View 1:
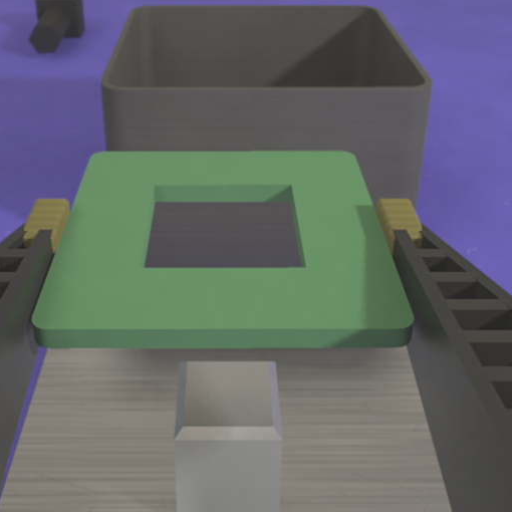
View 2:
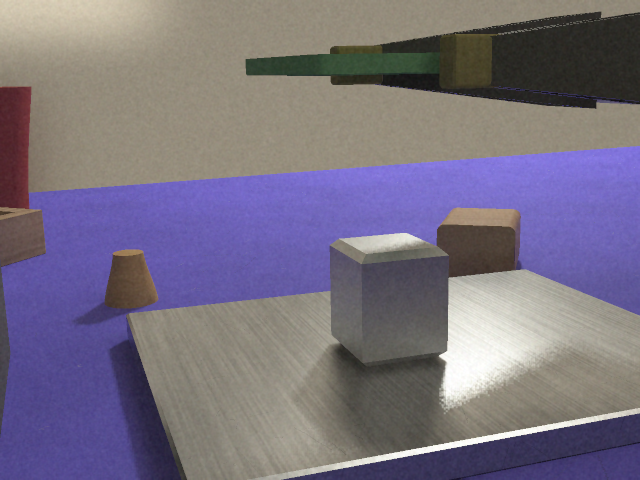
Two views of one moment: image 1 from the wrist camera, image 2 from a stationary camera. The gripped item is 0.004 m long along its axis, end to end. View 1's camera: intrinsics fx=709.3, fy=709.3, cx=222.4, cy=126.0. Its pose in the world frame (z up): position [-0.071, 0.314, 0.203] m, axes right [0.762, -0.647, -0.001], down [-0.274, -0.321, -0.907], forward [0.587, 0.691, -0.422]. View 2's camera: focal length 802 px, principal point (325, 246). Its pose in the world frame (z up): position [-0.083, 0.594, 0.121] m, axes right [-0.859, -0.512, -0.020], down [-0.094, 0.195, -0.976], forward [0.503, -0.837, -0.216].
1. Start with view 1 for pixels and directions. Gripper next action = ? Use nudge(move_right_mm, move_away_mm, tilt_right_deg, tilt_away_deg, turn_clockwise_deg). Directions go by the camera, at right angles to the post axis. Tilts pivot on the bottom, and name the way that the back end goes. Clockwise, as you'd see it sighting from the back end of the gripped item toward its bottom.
nudge(1.2, 2.0, 0, 0, 0)
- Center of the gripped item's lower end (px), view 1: (222, 240)
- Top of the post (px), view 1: (227, 392)
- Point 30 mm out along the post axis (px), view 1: (228, 288)
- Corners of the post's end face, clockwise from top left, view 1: (187, 361), (268, 361), (273, 426), (183, 426)
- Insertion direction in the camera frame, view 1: [0.00, 0.91, 0.42]
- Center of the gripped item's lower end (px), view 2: (395, 73)
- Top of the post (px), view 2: (387, 242)
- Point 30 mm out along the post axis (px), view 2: (386, 128)
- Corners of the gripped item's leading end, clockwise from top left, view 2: (243, 75), (450, 70), (580, 70), (315, 76)
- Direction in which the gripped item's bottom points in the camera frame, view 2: [0.02, 0.98, 0.22]
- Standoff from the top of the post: 43.7 mm
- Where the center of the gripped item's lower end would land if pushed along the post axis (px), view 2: (395, 242)
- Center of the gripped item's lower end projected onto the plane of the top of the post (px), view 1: (223, 398)
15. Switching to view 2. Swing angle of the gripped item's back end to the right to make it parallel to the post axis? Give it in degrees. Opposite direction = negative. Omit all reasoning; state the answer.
0
